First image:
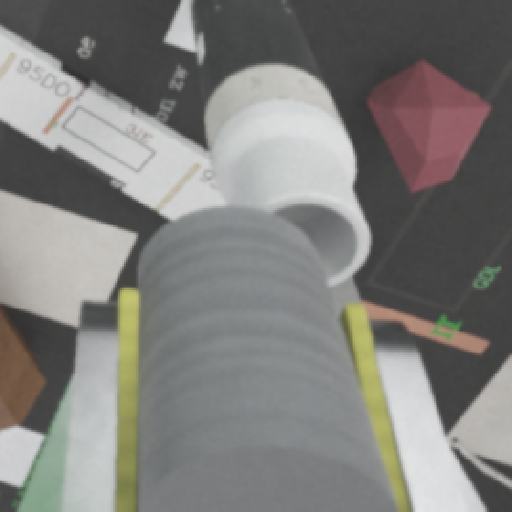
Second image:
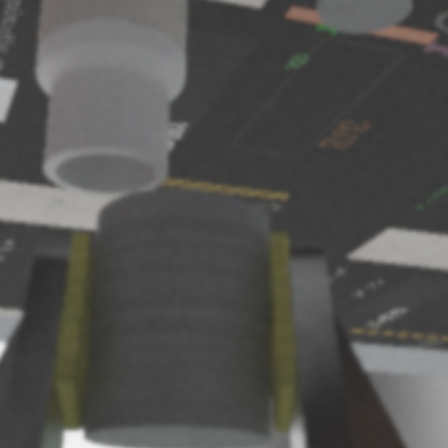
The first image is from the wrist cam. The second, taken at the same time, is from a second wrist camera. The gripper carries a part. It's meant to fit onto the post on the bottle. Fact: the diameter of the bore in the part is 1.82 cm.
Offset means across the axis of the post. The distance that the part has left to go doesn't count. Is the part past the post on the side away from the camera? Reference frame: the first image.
No
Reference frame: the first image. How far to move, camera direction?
2.8 mm away from the camera.
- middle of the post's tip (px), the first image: [304, 244]
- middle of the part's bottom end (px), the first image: [228, 276]
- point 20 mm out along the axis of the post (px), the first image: [344, 388]
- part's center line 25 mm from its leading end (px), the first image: [262, 493]
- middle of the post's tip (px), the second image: [106, 174]
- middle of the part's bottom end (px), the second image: [183, 219]
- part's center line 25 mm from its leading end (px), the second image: [178, 412]
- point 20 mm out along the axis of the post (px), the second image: [98, 319]
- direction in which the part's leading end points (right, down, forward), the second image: [0.01, -0.90, 0.43]
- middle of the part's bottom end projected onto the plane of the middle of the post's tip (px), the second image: [183, 175]
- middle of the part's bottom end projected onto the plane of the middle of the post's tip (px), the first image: [223, 238]
